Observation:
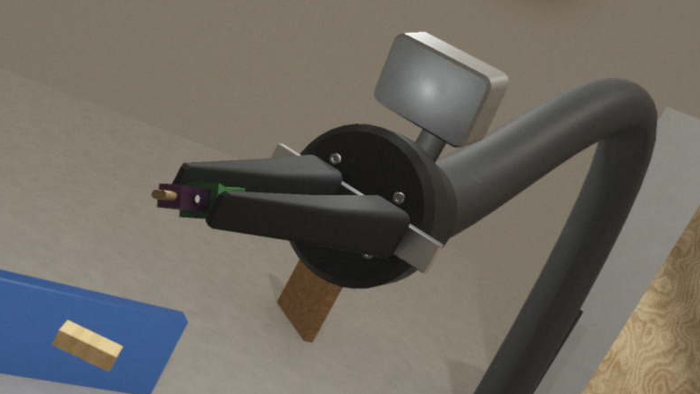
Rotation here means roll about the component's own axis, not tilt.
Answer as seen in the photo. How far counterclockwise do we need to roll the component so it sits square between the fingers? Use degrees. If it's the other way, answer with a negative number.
-27
